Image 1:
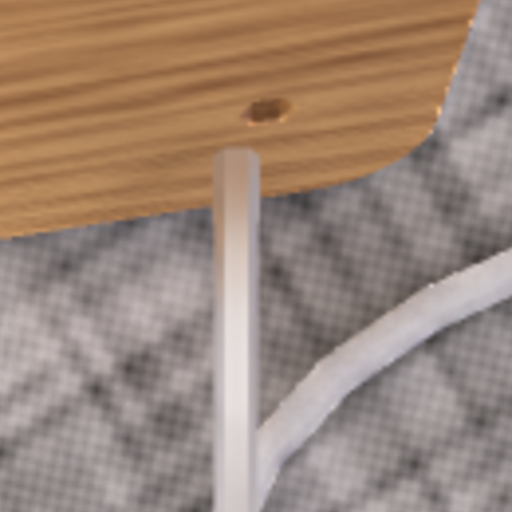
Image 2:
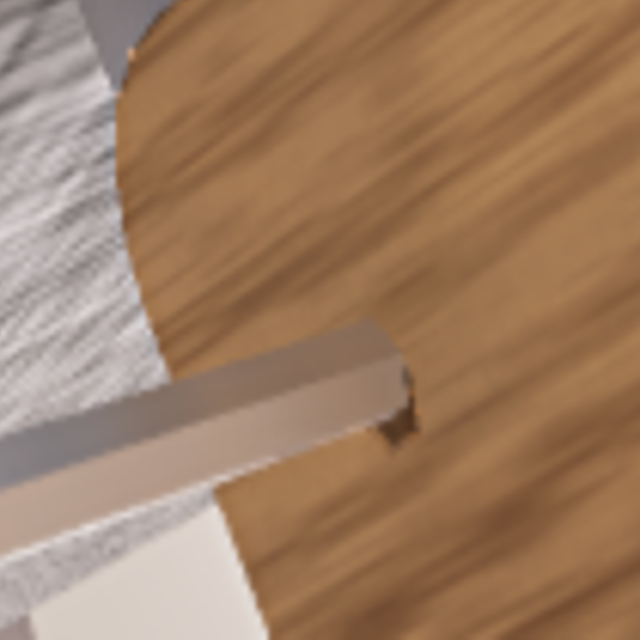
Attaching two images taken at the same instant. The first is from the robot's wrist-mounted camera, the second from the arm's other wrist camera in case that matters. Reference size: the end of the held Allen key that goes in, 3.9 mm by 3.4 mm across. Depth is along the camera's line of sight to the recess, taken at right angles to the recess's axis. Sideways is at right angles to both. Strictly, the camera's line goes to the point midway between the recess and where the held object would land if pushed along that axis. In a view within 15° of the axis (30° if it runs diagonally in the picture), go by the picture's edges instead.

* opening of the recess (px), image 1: (267, 112)
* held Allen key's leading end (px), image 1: (236, 152)
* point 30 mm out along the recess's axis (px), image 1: (317, 473)
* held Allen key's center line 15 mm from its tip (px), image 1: (236, 337)
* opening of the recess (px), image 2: (379, 388)
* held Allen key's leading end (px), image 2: (379, 368)
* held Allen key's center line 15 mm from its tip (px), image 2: (208, 427)
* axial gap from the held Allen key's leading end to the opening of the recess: 2.5 mm
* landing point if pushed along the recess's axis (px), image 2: (408, 353)
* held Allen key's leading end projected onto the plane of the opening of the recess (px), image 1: (231, 121)

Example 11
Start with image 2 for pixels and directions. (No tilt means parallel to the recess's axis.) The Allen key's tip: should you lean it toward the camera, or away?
toward

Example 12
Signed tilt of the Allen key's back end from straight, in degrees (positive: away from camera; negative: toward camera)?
-8°

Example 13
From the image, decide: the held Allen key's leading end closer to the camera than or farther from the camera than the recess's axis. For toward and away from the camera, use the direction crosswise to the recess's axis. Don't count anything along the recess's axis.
closer

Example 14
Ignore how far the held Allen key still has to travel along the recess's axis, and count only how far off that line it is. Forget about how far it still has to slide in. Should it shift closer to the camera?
No

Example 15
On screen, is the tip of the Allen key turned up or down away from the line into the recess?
down

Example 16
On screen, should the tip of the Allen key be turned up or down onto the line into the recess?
up

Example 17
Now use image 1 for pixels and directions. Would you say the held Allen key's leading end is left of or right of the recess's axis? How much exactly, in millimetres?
3.1 mm left
